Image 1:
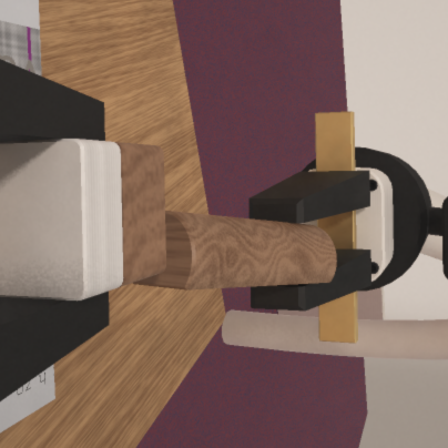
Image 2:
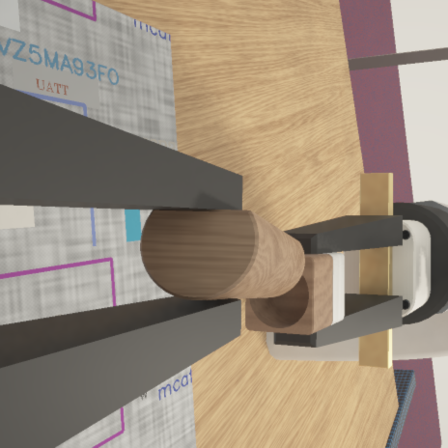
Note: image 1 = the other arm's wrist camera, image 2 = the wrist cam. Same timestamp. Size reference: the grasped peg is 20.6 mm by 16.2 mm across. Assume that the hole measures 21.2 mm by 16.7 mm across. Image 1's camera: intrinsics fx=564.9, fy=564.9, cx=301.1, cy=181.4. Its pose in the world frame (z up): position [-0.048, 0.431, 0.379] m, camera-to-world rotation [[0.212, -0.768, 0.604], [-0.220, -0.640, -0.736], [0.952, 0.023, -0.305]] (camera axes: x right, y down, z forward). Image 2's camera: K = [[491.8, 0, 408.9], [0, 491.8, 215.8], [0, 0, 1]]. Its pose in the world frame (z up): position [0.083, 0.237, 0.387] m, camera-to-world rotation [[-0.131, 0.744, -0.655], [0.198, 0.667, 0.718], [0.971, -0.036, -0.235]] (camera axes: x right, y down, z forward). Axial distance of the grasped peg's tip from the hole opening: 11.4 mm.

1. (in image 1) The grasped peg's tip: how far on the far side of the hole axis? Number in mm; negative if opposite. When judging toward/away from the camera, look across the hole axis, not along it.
-1.6
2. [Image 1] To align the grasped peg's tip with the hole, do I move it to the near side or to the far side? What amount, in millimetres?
1.6 mm to the far side
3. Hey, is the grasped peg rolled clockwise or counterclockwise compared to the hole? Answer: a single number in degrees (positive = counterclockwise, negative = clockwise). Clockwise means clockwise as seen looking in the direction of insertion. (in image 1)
0
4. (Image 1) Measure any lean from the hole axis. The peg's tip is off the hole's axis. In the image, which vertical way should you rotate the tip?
Down
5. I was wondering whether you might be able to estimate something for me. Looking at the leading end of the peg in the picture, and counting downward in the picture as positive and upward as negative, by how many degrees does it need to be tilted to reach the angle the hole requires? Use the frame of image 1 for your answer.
+11°
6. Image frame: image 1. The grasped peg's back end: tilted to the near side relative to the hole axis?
yes
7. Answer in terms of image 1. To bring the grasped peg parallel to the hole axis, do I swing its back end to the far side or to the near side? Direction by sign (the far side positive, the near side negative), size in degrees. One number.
18
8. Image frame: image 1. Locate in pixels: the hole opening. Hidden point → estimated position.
(110, 209)
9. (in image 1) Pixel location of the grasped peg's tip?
(158, 258)
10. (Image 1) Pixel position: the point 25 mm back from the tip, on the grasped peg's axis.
(237, 259)
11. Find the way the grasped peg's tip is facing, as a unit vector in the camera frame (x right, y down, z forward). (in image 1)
[-0.57, -0.12, -0.81]
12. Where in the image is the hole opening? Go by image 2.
(278, 294)
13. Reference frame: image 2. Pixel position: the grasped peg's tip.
(269, 261)
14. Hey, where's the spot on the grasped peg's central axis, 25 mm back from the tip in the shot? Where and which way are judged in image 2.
(246, 254)
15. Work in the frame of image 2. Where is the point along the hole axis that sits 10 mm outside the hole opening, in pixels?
(260, 299)
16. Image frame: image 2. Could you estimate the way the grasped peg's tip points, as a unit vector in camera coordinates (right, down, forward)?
[-0.06, 0.15, 0.99]
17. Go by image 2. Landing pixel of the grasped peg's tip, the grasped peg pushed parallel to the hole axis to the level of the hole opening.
(289, 258)
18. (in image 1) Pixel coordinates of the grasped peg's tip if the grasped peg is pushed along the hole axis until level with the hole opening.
(128, 267)
